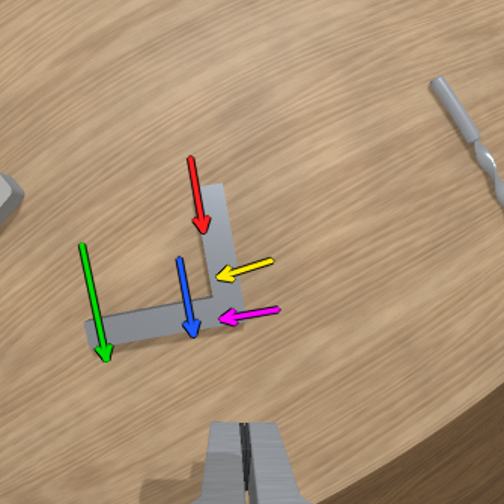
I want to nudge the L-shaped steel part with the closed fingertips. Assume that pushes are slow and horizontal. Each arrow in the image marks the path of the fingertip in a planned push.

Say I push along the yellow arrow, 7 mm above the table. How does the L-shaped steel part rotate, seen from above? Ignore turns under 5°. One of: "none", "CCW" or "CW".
none
